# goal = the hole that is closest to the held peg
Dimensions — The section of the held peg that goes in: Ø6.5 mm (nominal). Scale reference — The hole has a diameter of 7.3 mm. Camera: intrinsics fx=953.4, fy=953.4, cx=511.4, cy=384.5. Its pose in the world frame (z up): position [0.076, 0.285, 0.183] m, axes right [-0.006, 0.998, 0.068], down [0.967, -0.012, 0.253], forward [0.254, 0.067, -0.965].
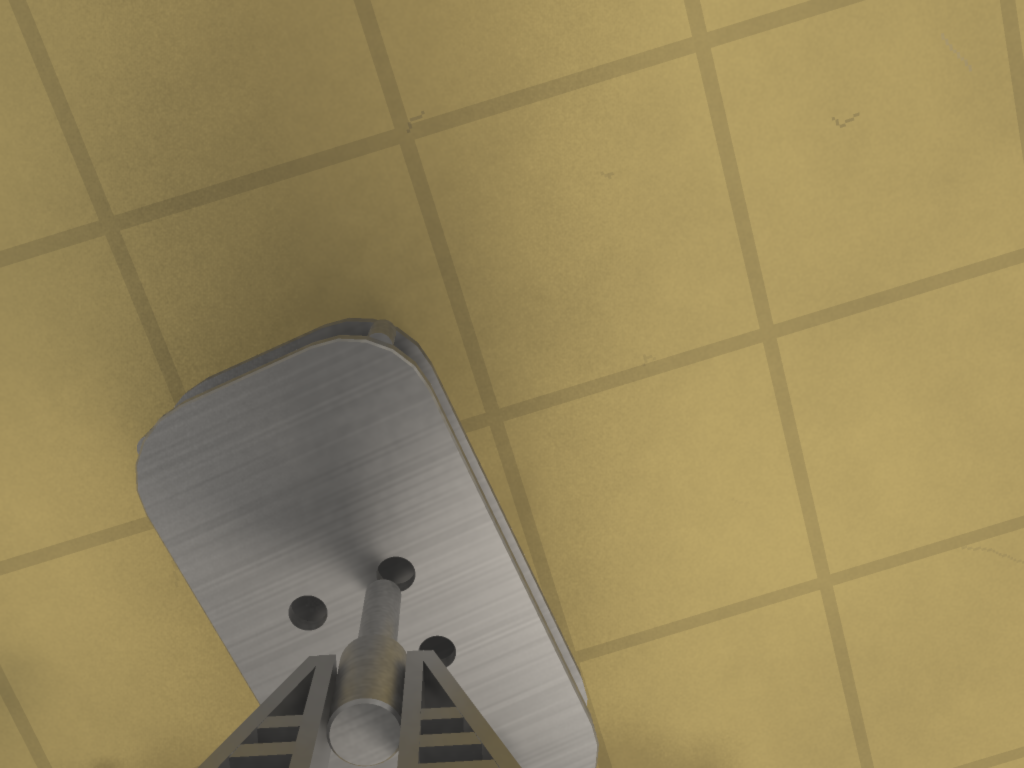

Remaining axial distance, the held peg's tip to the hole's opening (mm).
4 mm
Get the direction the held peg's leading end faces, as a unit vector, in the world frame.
[0.00, 0.00, -1.00]
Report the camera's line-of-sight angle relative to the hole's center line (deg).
26
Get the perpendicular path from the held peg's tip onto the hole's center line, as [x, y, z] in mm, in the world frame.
[-1.9, 2.1, 0.0]
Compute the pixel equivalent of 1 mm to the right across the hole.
5.4
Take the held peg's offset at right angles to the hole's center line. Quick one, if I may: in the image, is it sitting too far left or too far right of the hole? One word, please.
left
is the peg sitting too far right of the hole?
no
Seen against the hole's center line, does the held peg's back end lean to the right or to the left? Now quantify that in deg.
0 degrees
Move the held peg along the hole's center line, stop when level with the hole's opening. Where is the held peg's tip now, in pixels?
(384, 584)
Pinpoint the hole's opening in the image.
(395, 574)
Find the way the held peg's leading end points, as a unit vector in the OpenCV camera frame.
[-0.07, -0.25, 0.96]
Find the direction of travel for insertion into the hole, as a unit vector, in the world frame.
[0.00, 0.00, -1.00]
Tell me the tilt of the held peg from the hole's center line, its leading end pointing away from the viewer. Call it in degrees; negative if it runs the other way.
0
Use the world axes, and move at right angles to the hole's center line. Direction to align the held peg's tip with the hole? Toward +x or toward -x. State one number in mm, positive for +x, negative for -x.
-2
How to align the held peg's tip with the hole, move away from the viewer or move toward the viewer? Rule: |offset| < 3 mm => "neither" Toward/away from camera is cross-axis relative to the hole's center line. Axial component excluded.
neither
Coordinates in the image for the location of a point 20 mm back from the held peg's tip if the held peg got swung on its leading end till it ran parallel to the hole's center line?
(375, 651)
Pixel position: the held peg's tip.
(383, 594)
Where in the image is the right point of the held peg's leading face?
(397, 595)
